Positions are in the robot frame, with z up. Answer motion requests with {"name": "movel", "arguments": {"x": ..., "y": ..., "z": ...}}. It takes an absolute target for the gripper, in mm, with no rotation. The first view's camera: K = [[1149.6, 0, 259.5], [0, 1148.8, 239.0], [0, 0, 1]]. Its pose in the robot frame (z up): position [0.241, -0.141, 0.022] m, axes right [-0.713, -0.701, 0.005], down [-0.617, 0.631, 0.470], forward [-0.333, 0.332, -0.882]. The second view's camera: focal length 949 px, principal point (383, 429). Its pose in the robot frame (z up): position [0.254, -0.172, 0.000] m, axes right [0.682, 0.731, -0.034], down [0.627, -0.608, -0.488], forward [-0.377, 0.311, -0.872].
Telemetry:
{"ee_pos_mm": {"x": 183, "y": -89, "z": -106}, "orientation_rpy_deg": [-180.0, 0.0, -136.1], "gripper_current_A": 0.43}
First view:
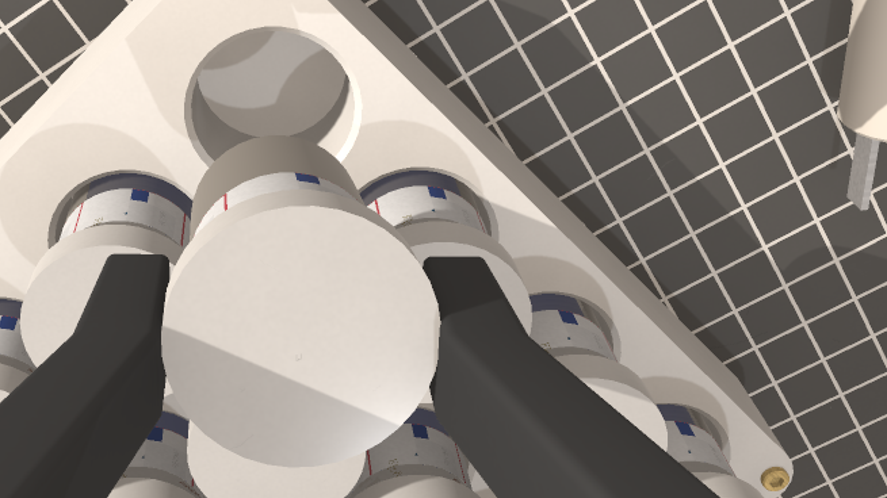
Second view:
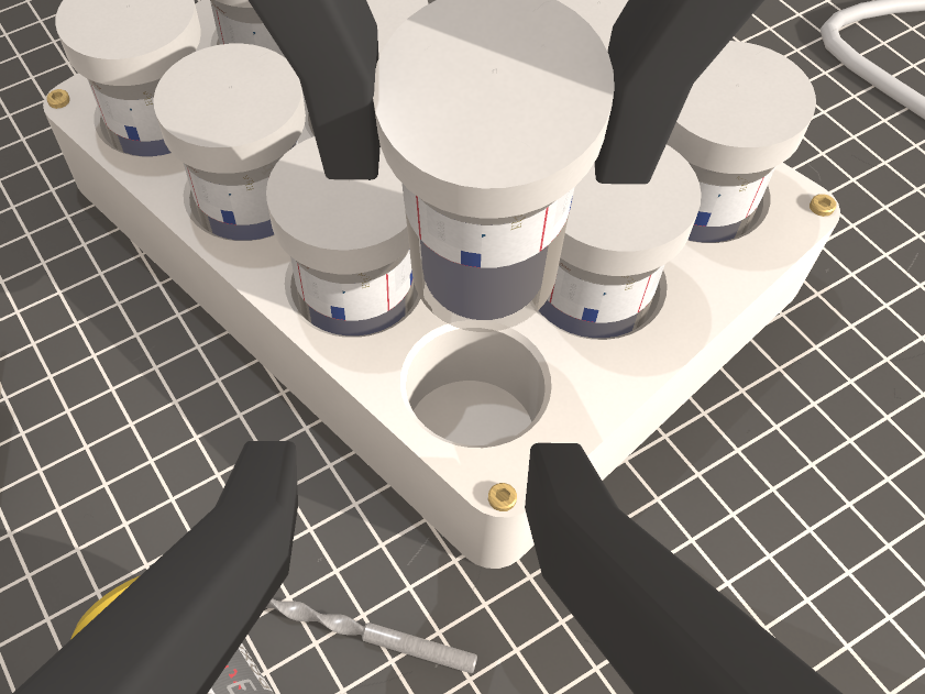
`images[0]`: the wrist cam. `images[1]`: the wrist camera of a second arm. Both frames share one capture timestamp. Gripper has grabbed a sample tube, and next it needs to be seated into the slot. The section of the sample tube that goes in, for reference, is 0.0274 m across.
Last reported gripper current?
0.43 A
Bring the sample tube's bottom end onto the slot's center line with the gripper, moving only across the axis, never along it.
{"name": "movel", "arguments": {"x": 187, "y": -93, "z": -106}}
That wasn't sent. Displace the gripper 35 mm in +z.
{"name": "movel", "arguments": {"x": 183, "y": -89, "z": -71}}
